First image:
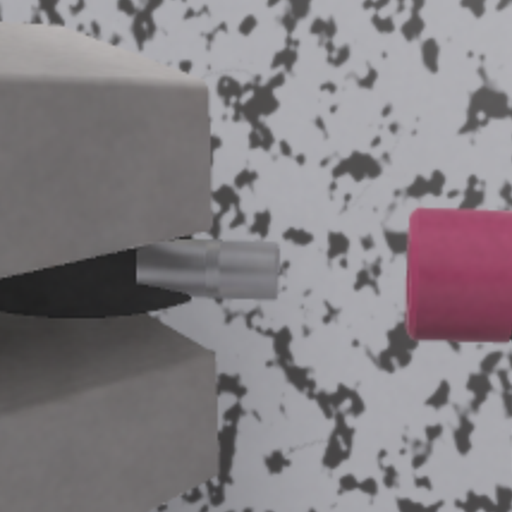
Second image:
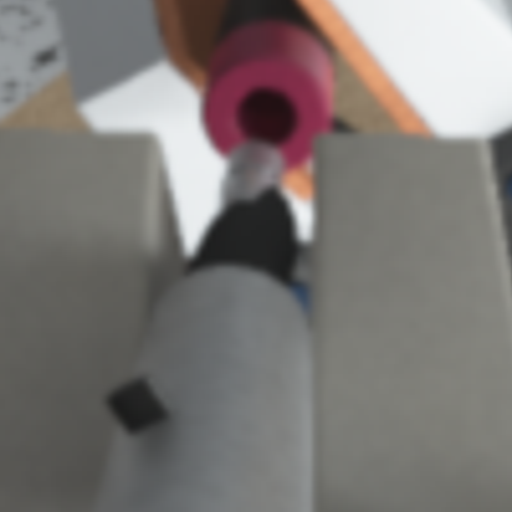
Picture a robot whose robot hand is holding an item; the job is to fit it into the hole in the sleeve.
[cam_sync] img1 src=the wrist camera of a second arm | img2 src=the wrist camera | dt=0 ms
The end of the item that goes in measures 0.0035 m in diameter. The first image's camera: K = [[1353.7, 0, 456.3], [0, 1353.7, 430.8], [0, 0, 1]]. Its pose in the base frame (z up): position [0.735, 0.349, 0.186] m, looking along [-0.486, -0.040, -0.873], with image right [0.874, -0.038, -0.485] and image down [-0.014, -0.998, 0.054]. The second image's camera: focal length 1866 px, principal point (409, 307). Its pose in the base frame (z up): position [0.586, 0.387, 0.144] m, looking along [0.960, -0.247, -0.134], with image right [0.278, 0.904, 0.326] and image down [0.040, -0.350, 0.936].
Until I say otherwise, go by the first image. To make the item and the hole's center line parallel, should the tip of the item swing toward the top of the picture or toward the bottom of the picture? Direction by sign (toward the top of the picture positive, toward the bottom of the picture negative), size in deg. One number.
0.4
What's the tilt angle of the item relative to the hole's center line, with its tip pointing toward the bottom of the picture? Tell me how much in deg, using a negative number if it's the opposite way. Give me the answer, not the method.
0.4
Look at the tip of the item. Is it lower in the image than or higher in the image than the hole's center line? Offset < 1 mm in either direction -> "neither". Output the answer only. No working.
neither
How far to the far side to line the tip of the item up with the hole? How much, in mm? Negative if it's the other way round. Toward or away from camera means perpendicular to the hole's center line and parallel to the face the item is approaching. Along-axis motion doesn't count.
0.0
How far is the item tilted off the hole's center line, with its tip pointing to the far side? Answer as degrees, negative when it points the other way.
0.1
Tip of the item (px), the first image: (278, 271)
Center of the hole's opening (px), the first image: (408, 274)
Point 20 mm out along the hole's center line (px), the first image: (75, 262)
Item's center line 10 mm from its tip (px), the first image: (110, 264)
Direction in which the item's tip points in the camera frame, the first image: [1.00, 0.03, 0.08]
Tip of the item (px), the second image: (254, 169)
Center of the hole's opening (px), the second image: (265, 117)
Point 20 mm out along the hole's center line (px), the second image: (241, 261)
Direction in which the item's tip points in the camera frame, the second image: [-0.02, -0.46, 0.89]
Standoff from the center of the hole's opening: 7.9 mm
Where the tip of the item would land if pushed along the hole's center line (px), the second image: (263, 117)
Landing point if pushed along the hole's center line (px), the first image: (408, 275)
